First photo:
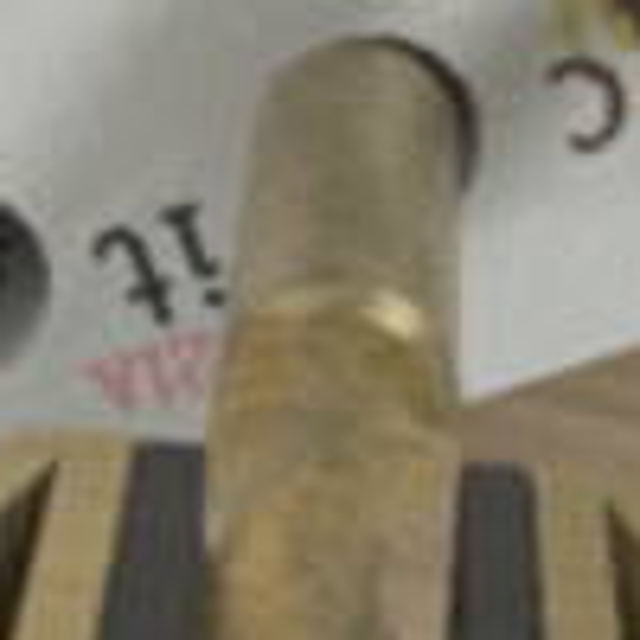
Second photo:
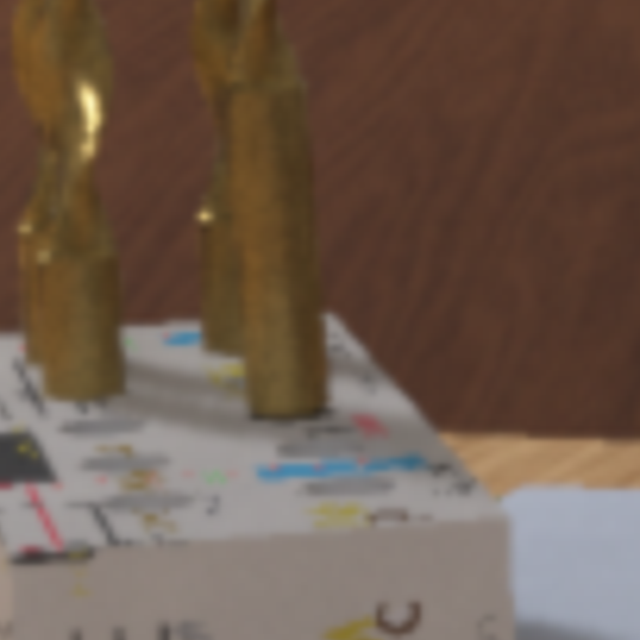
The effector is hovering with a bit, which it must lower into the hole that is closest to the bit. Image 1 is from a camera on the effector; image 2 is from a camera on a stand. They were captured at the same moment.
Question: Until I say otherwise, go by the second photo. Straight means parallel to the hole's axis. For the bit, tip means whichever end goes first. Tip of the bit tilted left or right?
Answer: Right

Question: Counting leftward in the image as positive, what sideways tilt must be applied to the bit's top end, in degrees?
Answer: -2°

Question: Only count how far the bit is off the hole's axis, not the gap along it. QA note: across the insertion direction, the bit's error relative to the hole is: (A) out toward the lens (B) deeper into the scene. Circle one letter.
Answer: A

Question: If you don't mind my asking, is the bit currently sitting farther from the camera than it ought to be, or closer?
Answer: closer

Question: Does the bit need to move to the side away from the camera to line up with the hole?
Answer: Yes
